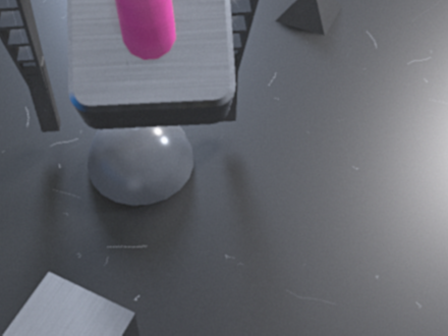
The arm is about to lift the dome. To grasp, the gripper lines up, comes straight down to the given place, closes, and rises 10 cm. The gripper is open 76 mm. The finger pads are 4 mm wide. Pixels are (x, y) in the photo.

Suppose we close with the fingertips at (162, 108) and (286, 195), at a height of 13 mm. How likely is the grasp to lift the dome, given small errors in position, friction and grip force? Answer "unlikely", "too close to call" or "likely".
unlikely
